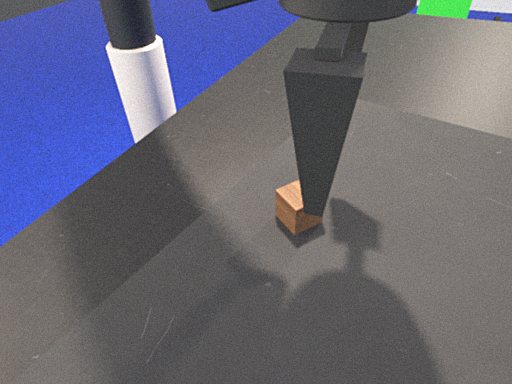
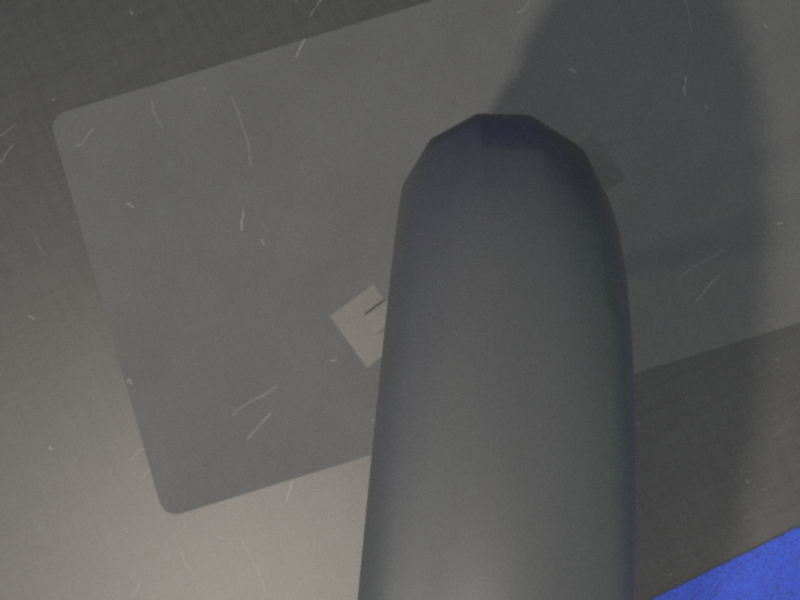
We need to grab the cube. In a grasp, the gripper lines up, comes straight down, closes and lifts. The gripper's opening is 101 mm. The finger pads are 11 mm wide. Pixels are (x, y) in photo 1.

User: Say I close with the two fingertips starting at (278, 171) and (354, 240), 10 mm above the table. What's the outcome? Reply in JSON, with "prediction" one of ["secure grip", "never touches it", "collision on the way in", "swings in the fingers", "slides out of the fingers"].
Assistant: {"prediction": "secure grip"}
